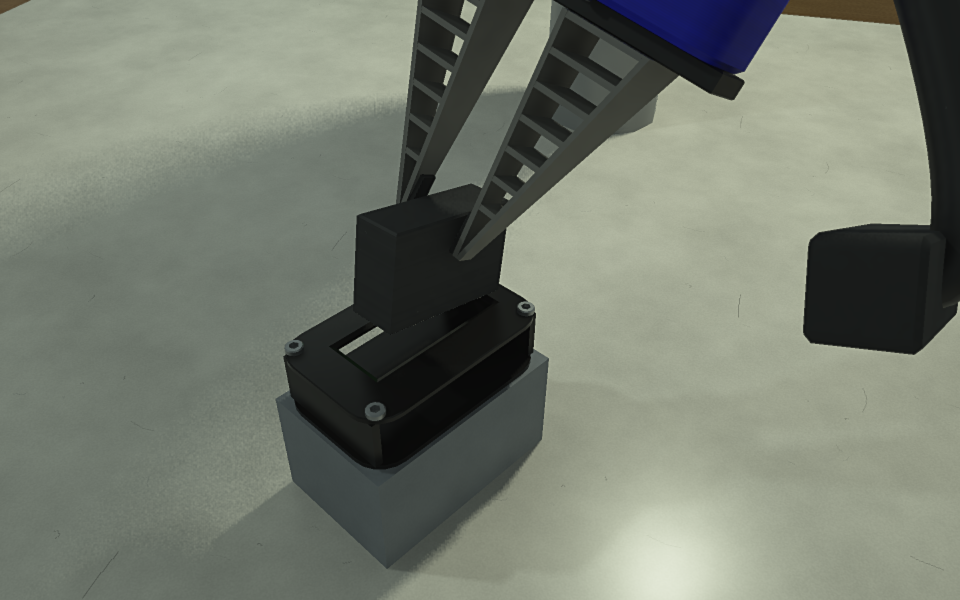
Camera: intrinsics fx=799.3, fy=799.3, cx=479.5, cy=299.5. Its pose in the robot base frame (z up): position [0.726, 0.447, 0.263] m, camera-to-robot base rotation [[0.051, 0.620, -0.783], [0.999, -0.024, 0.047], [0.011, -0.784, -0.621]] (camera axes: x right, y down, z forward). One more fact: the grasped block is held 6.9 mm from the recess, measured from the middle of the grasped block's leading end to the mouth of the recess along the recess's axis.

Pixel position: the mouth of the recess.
(417, 323)
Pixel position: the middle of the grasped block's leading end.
(428, 301)
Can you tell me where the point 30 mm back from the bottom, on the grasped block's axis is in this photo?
(435, 221)
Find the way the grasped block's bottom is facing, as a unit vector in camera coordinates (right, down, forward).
[-0.11, 0.87, 0.48]
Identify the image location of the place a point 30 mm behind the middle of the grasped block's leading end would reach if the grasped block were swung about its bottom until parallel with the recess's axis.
(425, 228)
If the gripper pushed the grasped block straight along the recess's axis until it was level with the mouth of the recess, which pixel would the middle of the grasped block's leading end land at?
(429, 316)
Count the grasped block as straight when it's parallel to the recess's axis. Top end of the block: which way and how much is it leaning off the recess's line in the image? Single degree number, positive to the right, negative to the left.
6°
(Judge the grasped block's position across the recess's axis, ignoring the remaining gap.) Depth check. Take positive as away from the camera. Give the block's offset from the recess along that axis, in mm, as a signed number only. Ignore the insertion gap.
+3.4
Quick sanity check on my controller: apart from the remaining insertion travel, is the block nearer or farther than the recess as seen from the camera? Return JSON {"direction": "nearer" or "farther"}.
{"direction": "farther"}
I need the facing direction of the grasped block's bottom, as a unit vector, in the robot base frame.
[0.16, -0.11, -0.98]
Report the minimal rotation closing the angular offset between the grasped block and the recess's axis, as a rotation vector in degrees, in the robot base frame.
[6, 9, 0]
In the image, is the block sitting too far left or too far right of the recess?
Right
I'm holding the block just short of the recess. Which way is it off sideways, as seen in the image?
Right.
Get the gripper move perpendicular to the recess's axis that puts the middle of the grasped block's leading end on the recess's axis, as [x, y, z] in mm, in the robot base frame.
[3.5, -4.2, 0.0]
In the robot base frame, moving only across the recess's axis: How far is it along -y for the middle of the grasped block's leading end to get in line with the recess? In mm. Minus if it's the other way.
4.2
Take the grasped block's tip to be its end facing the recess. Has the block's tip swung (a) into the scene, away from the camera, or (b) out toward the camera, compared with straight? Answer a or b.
b
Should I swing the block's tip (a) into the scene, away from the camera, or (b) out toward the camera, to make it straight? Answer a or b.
a
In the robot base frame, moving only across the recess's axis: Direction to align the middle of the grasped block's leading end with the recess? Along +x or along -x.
+x
